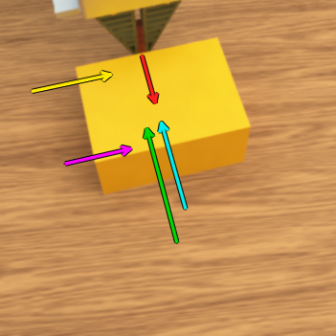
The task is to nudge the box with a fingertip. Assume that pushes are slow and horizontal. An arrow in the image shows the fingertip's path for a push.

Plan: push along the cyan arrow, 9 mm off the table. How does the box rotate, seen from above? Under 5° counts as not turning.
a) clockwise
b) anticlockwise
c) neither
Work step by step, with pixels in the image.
The push goes from (185, 208) to (161, 123).
In the image, it goes mostly up.
The center of mass is at (161, 115). Projected to the push's height, it's at (161, 125).
The push's line passes through the center of mass.
Pushing up, through the center of mass, slides it with almost no turn.
Answer: c
